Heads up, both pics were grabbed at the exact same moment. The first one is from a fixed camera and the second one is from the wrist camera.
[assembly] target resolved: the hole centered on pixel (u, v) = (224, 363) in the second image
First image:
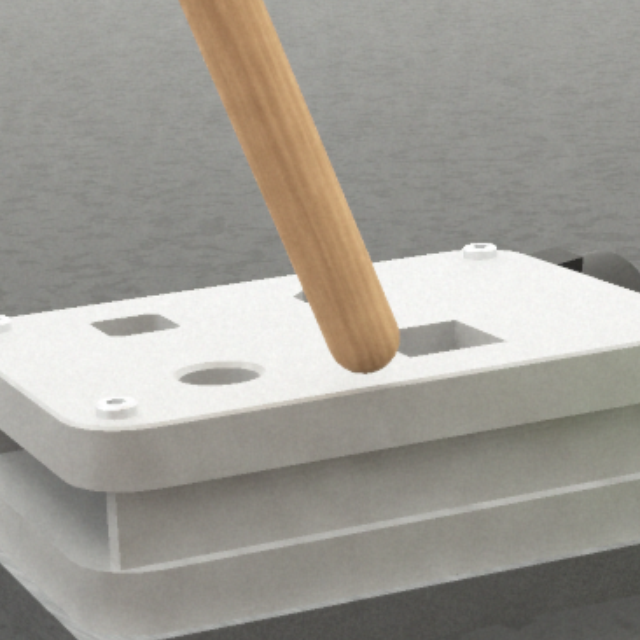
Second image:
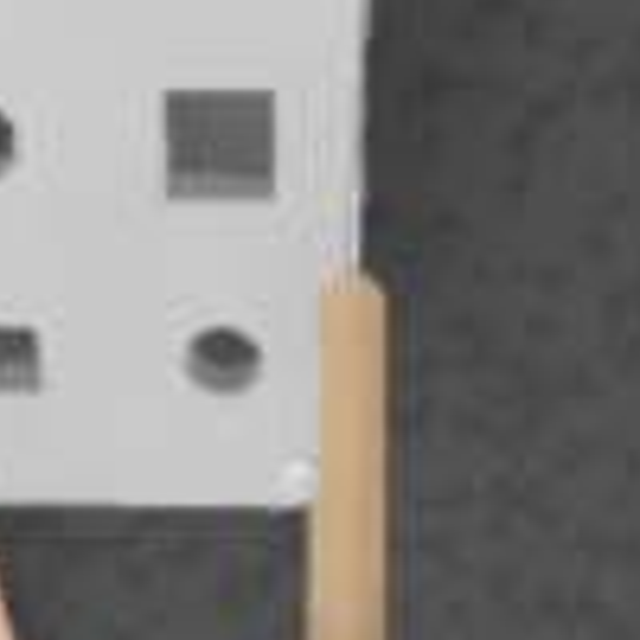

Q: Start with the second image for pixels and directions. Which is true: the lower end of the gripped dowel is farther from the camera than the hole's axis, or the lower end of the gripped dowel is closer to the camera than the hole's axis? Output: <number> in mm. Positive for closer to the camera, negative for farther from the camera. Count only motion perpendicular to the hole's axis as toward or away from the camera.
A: 12.3
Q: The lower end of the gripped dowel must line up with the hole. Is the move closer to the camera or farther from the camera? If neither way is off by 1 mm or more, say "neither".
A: Farther
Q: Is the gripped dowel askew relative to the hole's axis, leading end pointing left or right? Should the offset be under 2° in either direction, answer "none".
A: none
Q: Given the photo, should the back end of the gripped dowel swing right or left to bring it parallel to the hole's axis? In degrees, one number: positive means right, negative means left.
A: 0
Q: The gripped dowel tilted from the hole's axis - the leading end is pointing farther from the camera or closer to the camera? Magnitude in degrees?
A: Closer, 21°
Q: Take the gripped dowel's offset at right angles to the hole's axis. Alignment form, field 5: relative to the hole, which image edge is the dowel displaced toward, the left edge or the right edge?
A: Right edge
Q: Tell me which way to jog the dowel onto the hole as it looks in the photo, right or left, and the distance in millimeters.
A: Left, 14.0 millimeters
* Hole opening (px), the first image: (219, 372)
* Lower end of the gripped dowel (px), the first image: (376, 367)
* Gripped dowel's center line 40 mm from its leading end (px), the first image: (229, 21)
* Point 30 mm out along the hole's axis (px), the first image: (203, 98)
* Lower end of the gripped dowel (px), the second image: (351, 282)
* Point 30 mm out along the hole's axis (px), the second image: (208, 513)
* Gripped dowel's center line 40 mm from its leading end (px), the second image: (346, 592)
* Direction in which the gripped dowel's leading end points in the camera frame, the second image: [0.02, -0.89, 0.45]
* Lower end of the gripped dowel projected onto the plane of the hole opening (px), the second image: (351, 274)
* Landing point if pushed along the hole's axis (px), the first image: (376, 386)
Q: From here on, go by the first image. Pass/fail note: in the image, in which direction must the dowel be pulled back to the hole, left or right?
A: Left
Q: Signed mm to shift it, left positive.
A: 16.6 mm
